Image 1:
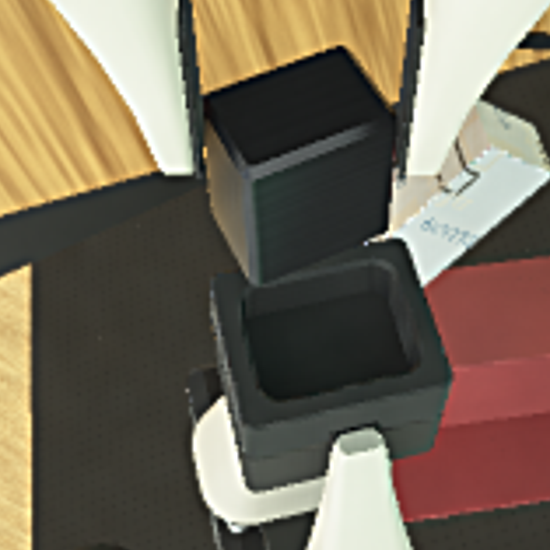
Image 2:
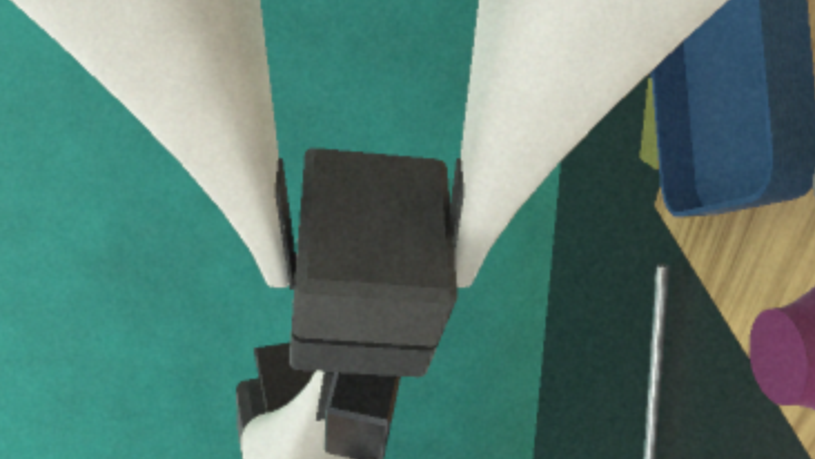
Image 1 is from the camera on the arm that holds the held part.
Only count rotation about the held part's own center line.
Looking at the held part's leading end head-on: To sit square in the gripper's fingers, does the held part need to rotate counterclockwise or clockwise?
counterclockwise
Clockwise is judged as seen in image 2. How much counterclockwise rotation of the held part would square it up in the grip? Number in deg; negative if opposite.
26
